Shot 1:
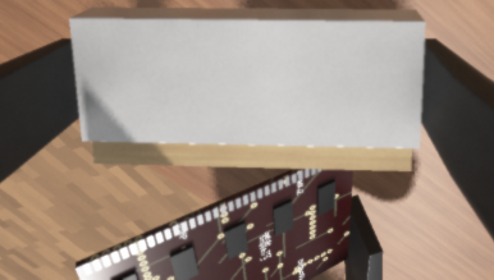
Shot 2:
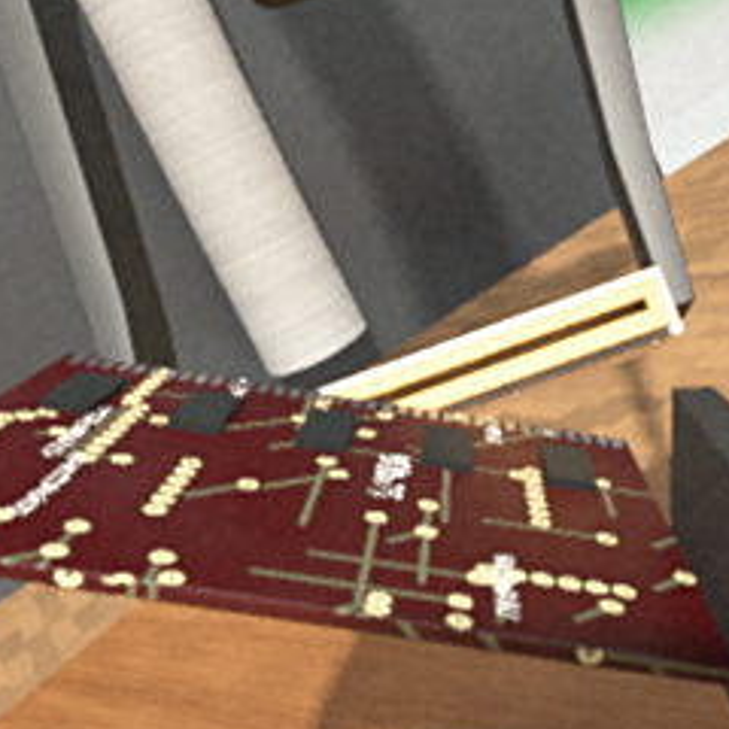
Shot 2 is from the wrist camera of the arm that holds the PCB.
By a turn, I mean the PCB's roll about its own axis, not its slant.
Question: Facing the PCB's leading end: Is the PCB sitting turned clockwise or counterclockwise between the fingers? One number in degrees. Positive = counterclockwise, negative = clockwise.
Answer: 9
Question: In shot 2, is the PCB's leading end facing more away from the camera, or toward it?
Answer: away
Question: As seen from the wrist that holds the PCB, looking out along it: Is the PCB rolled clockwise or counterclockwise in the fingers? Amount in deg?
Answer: clockwise, 9°
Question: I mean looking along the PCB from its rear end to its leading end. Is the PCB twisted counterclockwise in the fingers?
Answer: no
